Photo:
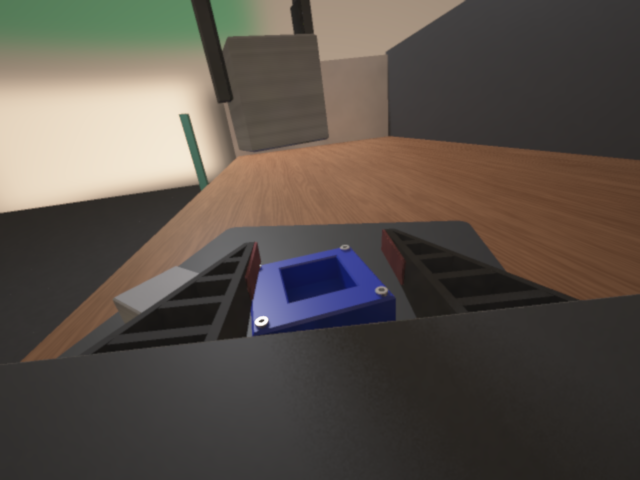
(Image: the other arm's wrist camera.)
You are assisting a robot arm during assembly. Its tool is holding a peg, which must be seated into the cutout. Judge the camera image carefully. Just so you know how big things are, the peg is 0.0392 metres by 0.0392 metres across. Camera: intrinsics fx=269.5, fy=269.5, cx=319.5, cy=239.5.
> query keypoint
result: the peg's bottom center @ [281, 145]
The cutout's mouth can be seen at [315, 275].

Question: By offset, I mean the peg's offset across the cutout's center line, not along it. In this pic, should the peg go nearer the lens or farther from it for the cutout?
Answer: Nearer

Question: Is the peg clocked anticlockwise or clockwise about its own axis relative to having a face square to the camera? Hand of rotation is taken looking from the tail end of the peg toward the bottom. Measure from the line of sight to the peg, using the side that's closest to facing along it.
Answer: Anticlockwise

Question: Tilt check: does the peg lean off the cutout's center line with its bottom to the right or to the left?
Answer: Right

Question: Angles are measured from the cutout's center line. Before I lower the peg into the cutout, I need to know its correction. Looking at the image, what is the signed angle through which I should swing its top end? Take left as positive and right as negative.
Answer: -2°

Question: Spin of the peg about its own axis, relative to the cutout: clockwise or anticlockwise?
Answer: Anticlockwise
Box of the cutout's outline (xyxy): [280, 255, 357, 302]
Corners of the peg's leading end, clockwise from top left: [241, 150], [300, 140], [326, 139], [254, 152]
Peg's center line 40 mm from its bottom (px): [264, 58]
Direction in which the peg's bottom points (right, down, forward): [0.14, 0.91, 0.39]
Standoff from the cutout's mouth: 0.0776 m
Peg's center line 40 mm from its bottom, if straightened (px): [266, 58]
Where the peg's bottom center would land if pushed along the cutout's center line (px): [301, 269]
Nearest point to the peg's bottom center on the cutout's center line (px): [297, 144]
